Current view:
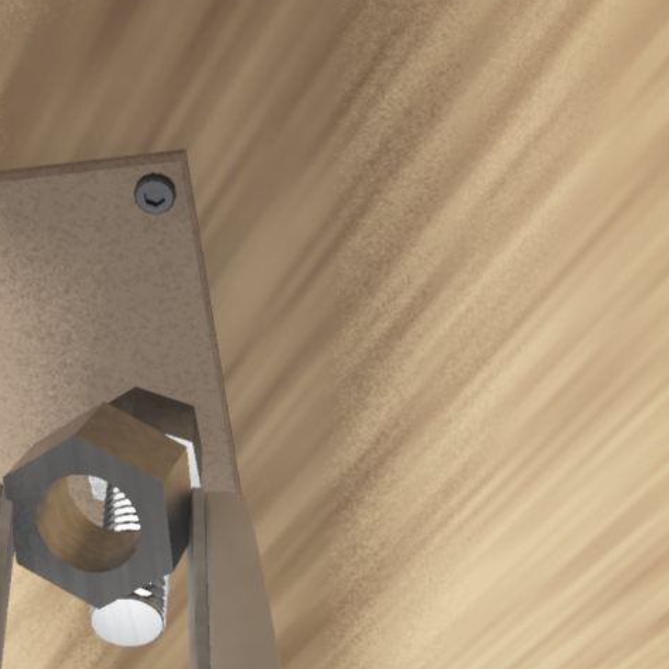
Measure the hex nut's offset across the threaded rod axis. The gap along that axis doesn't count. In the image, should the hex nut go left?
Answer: No
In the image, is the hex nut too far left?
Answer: Yes
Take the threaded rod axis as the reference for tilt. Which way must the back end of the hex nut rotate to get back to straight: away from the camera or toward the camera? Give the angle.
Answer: Away from the camera, 15.6°
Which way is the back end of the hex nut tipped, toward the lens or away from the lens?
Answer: Toward the lens
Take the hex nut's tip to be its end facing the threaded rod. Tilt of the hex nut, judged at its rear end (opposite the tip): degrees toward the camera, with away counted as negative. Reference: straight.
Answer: 15.6°
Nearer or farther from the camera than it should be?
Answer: nearer
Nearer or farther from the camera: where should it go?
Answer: farther
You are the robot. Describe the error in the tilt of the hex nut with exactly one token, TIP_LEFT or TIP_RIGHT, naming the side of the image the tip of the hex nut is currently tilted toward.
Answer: TIP_RIGHT
